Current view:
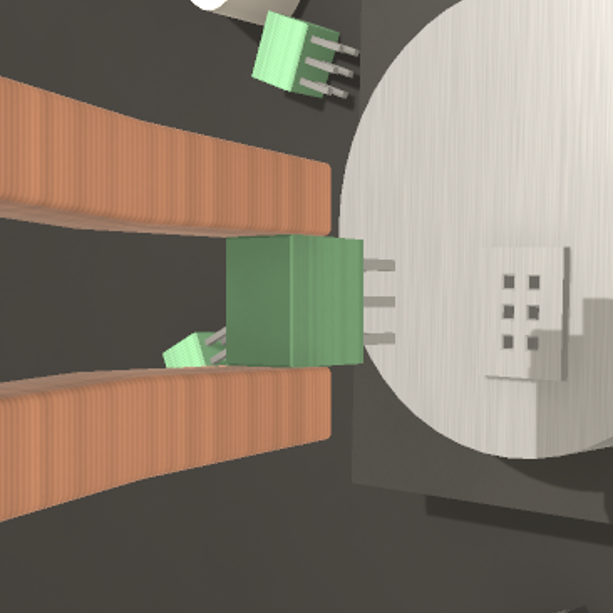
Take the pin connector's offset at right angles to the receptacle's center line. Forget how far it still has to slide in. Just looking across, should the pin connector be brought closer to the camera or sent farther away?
farther away
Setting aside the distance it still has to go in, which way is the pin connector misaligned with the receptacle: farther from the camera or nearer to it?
Nearer
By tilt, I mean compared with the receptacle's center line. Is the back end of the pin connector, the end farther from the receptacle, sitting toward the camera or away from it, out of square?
Toward the camera
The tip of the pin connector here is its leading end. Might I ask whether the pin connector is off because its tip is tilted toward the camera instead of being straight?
No
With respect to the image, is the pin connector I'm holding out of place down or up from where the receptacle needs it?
up
